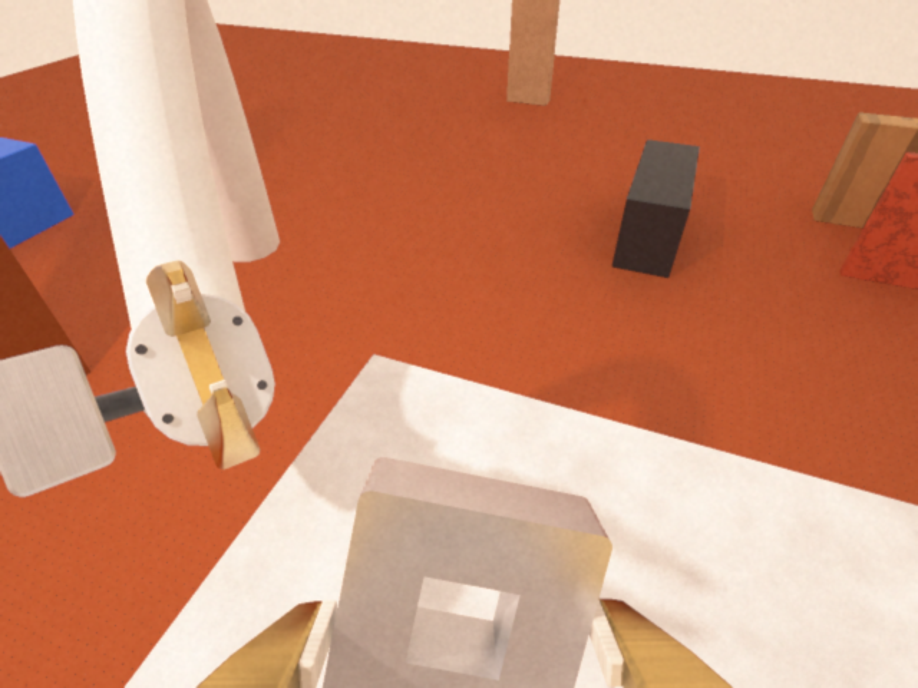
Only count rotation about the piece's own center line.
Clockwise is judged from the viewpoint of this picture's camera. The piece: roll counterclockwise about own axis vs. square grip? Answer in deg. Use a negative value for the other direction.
-12
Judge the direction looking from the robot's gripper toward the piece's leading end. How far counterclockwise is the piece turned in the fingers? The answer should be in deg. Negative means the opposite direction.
-12
